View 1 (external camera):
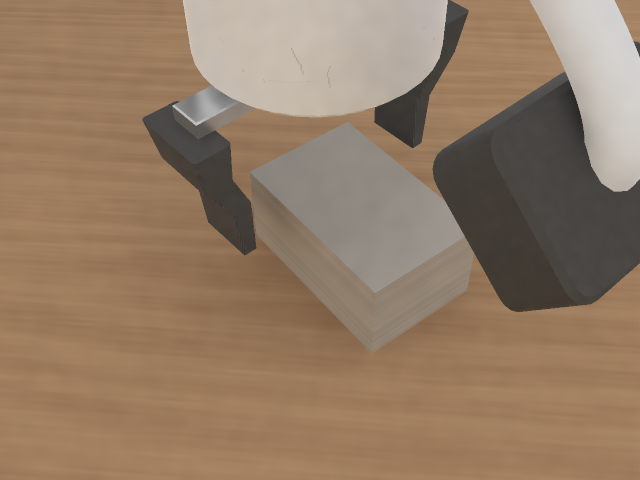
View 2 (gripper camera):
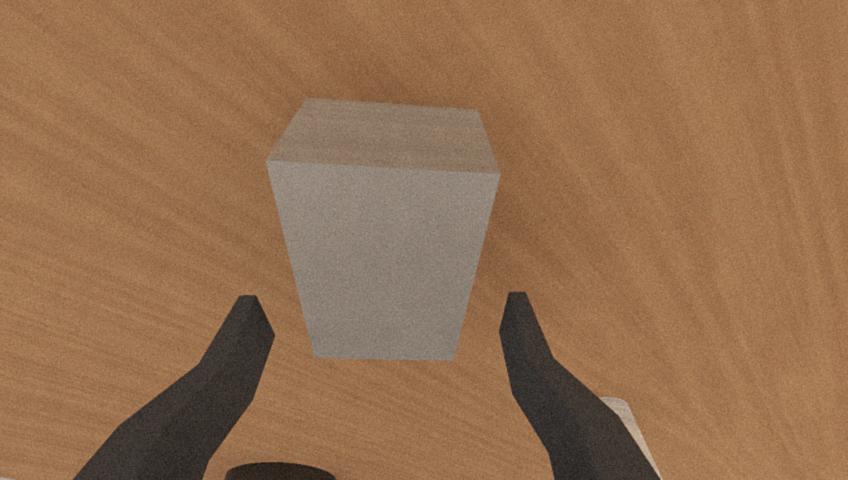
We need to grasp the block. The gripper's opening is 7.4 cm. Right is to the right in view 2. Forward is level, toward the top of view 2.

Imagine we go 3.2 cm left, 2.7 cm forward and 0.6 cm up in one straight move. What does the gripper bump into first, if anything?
The block
